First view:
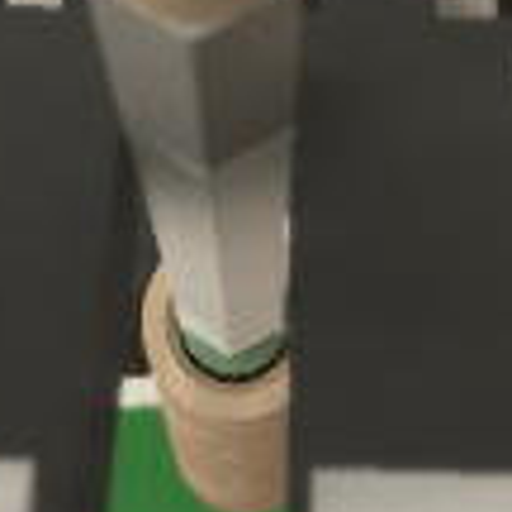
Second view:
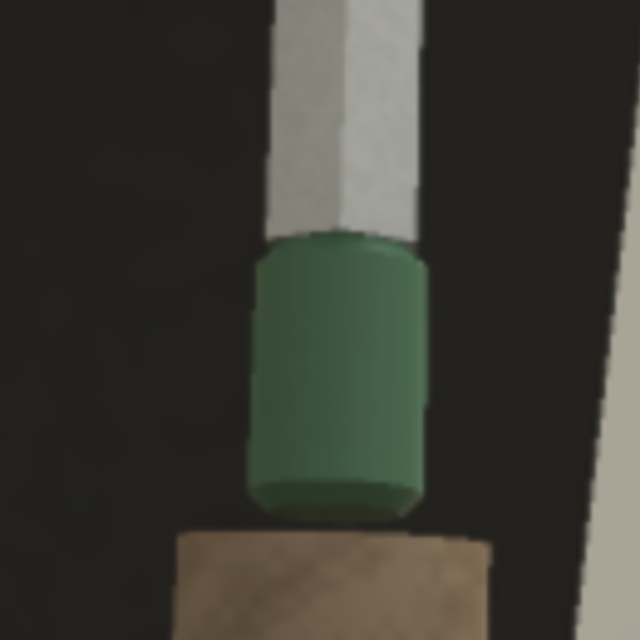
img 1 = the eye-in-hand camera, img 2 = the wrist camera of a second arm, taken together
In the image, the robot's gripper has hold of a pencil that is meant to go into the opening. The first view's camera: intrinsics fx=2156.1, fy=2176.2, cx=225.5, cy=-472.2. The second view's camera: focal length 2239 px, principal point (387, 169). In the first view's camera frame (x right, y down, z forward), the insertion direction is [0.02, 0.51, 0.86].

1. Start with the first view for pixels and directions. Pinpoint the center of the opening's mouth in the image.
(234, 319)
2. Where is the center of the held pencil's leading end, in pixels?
(234, 318)
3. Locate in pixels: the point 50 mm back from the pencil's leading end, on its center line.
(224, 218)
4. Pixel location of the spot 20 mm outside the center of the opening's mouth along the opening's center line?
(229, 264)
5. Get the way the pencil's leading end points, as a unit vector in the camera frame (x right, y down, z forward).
[0.02, 0.45, 0.89]
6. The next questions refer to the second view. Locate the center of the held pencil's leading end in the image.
(334, 513)
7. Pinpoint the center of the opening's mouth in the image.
(333, 540)
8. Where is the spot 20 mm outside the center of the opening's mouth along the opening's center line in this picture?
(347, 145)
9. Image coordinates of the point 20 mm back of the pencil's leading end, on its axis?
(345, 128)
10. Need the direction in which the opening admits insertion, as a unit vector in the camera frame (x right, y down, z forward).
[-0.03, 0.98, -0.22]
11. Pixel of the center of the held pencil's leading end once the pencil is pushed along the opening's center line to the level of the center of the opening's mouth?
(333, 541)
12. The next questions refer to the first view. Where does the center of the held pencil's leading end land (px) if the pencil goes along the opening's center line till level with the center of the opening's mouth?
(234, 321)
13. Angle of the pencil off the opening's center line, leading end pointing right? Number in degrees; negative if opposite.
0
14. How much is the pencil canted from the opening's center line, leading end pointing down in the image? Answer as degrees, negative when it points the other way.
-4
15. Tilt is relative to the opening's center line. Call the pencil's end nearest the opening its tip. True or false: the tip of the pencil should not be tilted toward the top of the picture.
True
